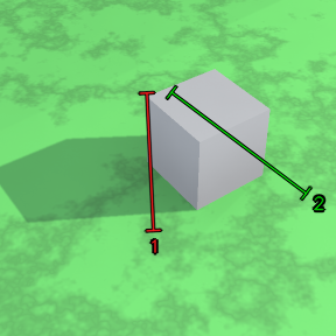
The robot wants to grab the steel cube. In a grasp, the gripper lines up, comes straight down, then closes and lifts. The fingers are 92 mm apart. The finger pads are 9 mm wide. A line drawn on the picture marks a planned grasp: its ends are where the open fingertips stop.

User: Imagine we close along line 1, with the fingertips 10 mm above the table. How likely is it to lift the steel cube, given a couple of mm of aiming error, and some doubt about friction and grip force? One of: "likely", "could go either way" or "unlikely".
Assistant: unlikely
